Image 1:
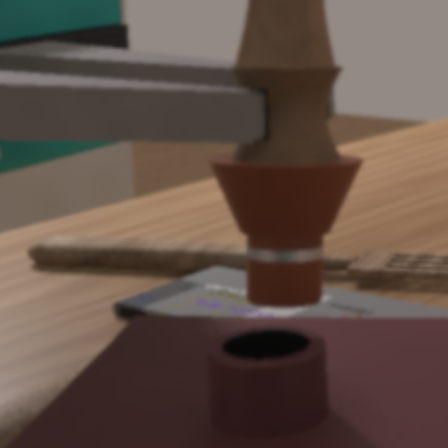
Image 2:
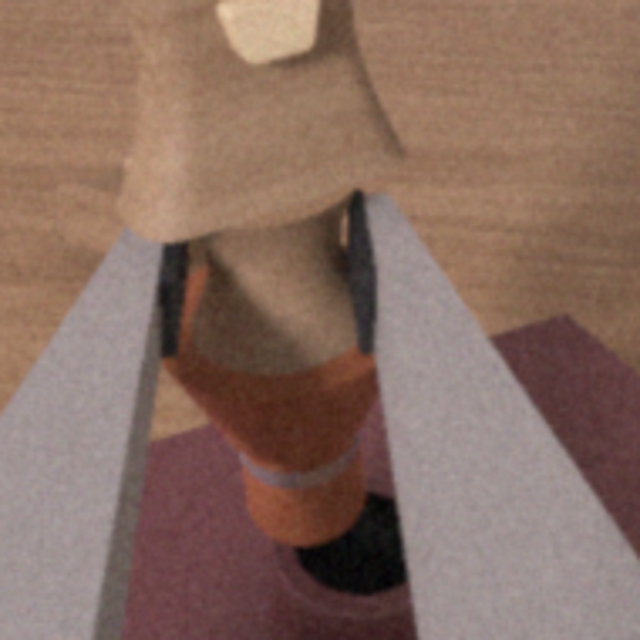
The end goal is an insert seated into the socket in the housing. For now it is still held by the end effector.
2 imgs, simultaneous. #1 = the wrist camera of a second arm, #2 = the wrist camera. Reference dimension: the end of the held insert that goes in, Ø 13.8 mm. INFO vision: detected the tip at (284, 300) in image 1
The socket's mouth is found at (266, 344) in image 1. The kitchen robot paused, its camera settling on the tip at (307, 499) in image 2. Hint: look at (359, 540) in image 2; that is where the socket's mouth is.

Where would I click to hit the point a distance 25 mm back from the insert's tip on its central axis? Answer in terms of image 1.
(285, 160)

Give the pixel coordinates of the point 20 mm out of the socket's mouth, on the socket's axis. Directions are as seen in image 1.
(261, 231)

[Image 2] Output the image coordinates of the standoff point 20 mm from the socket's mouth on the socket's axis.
(362, 393)

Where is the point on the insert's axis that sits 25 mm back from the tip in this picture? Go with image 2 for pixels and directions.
(283, 313)

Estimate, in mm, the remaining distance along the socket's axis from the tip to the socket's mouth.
6.0 mm

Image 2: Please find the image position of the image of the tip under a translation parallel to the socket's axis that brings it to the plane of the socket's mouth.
(307, 541)

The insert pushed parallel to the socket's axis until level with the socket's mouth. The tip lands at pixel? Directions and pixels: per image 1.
(285, 333)

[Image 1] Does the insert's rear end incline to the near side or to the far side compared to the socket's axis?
Far side

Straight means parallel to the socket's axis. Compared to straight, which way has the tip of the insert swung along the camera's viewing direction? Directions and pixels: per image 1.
Toward the camera

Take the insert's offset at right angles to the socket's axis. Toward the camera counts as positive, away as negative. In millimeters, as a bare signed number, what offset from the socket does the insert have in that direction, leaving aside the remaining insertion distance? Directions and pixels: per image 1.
-5.0

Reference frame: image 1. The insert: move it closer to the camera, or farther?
Closer

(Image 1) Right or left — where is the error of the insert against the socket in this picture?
Right
